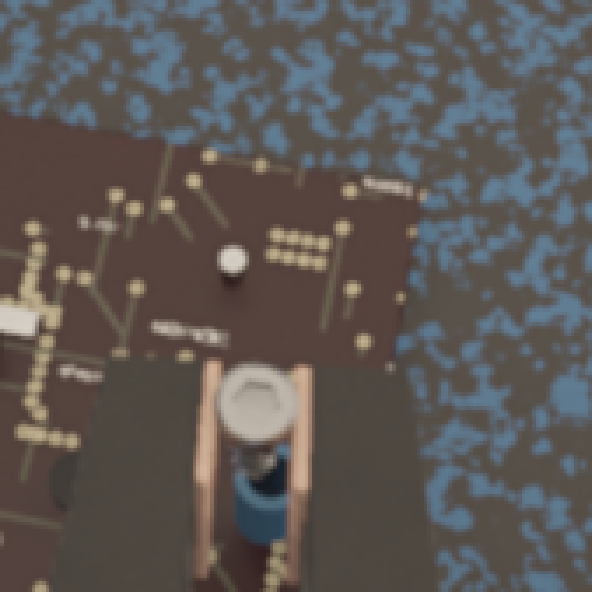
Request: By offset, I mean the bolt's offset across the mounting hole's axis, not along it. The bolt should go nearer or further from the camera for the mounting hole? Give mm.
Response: Further, 1.5 mm.
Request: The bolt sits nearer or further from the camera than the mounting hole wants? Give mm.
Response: Nearer, 1.5 mm.
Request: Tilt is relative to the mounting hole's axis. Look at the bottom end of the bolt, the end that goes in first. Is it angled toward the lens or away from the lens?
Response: away
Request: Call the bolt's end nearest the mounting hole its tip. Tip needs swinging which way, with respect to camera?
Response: Toward the camera.
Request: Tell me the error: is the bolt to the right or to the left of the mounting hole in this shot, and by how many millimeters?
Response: To the left, 2.1 millimeters
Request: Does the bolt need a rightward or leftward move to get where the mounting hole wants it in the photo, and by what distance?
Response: Rightward, 2.1 mm
